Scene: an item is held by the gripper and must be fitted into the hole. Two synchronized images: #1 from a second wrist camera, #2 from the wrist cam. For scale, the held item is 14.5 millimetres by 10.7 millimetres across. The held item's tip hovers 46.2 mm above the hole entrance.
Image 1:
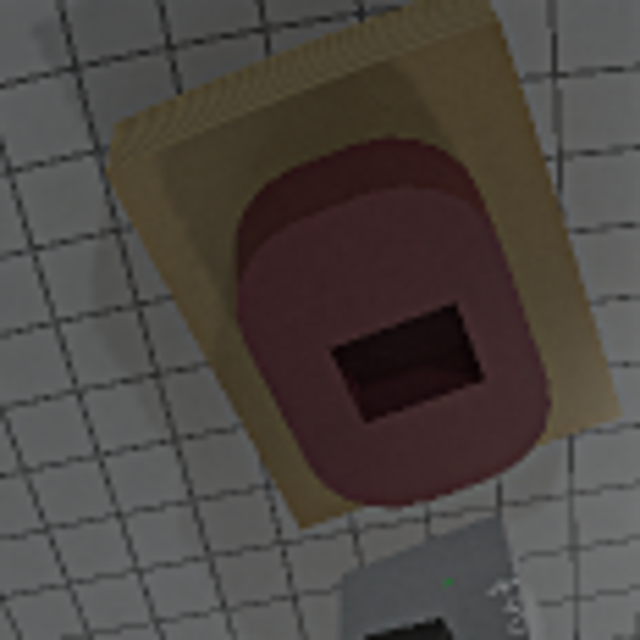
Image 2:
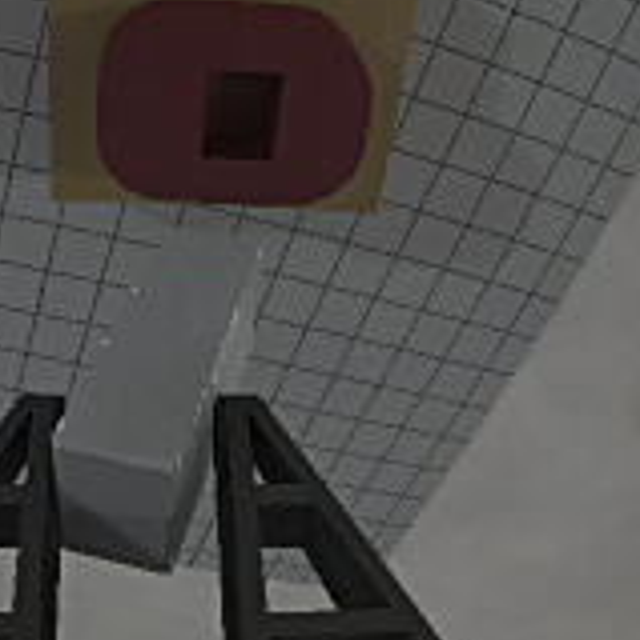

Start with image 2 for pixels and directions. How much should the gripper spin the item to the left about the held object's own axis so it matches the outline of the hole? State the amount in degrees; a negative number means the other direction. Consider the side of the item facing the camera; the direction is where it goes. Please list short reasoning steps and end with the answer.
Across its tip, its midline runs from [170, 279] to [253, 294]
Matched to the hole, that would run from [171, 278] to [253, 295]
So it's rolled about 2° to the left
Answer: -2
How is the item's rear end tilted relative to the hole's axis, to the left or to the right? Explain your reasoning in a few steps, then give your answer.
Tip at [212, 286]
30 mm back along its center line: [134, 464]
If it were straight, that would be at [230, 478]
The difference has a component of 93.5 px to the left
At about 10.96 px/mm, that's 93.5 / 10.96 = 8.5 mm
Its rear end leans asin(8.5 / 30) = 16° that way, so its tip points to the right
Answer: Left
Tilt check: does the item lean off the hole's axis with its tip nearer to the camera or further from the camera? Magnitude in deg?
Further, 4°
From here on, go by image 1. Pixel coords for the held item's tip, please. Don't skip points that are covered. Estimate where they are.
[443, 593]
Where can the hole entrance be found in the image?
[408, 364]
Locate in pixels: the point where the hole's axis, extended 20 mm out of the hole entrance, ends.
[432, 468]
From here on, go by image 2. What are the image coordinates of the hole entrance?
[241, 116]
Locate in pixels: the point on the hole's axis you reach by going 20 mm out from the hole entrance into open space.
[254, 177]
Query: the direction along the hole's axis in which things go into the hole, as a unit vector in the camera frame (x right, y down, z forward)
[0.00, -0.67, 0.74]
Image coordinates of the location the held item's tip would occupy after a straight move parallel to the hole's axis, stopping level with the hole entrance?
[193, 116]
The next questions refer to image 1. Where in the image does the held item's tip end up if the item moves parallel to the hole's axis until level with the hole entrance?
[383, 315]
